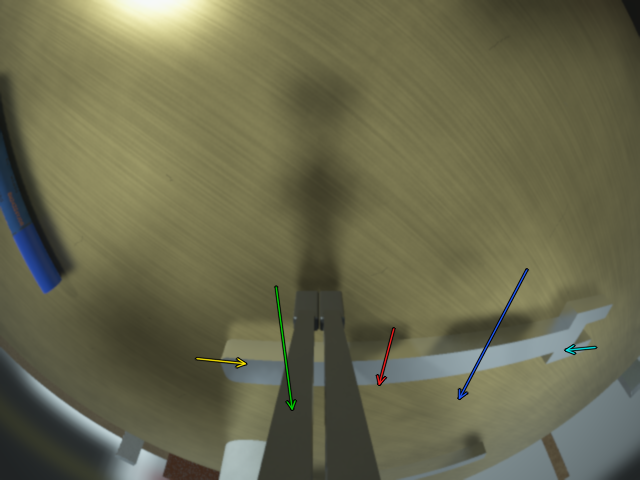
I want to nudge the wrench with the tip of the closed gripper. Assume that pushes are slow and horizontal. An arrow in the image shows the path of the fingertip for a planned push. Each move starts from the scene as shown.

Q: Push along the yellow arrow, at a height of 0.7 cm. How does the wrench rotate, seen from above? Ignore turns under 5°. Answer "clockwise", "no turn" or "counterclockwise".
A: no turn

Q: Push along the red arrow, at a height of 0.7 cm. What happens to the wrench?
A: It slides, and turns counterclockwise by about 15° (seen from above).

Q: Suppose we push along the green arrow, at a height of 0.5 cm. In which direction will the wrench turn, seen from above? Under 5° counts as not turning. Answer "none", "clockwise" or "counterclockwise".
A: counterclockwise
